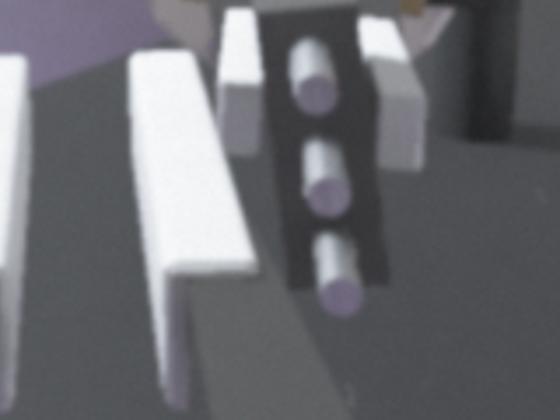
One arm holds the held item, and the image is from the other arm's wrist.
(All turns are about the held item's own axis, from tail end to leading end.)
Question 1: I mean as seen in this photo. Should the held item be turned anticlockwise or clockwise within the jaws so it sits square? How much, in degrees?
Clockwise, 10 deg
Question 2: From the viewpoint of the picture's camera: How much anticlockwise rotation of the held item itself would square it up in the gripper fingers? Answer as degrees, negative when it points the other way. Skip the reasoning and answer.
-10
